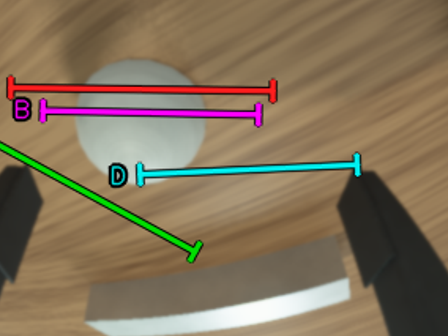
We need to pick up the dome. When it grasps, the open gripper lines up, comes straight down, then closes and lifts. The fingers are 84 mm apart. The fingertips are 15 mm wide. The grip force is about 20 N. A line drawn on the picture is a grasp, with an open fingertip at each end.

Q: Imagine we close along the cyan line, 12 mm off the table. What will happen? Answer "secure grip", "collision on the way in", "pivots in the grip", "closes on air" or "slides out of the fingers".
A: collision on the way in
